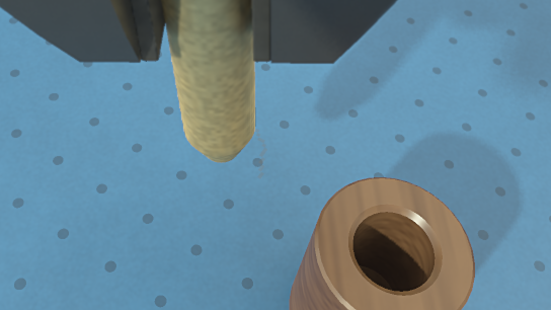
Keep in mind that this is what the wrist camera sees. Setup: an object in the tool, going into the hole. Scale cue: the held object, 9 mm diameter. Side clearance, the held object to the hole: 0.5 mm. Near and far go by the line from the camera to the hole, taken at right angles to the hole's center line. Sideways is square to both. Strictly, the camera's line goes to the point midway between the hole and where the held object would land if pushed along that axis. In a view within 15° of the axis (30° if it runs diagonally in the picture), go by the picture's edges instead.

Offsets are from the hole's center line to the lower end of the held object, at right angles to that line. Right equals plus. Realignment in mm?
24 mm

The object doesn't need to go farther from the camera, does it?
No, it doesn't.

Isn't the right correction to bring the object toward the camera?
Yes

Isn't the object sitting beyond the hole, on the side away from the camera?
Yes

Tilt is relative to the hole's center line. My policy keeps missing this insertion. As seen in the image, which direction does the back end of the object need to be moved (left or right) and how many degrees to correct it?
Right, 5 degrees

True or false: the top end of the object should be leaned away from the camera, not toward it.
True

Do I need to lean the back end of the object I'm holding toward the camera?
No.

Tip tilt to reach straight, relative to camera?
2° toward the camera.
